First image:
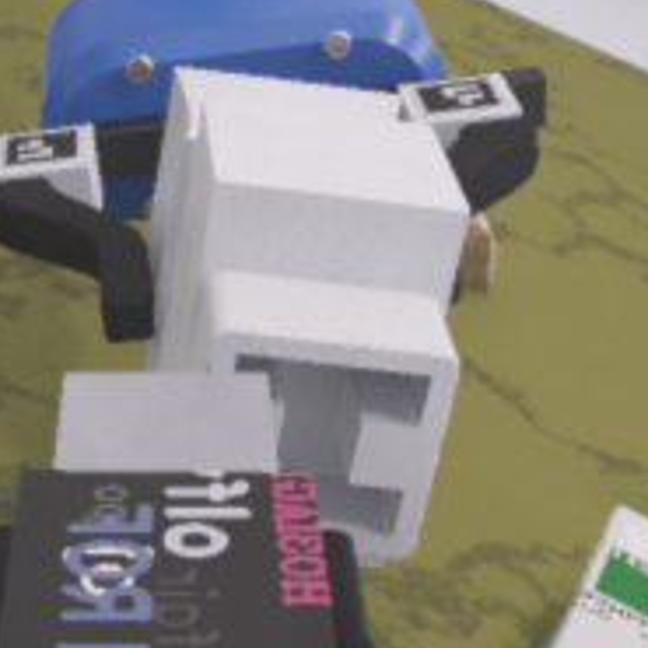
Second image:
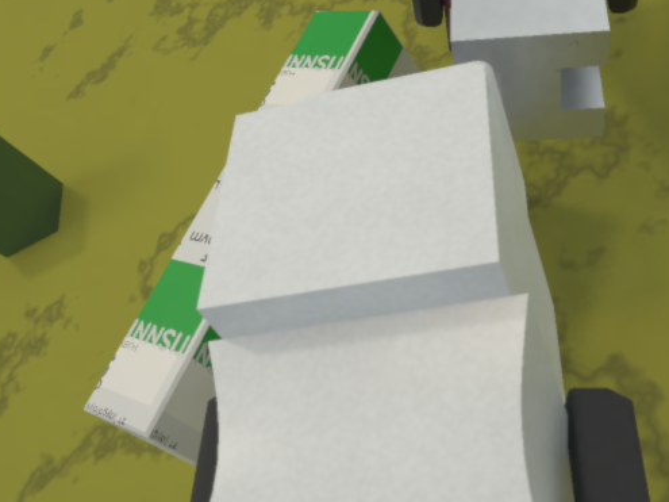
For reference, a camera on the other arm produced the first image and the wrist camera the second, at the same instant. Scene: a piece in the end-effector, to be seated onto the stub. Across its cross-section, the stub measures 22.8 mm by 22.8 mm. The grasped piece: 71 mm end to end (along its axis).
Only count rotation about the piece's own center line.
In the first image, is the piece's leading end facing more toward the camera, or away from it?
Toward
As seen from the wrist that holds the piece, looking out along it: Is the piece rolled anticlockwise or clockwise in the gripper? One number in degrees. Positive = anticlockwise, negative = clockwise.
+15
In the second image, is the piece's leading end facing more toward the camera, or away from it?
Away
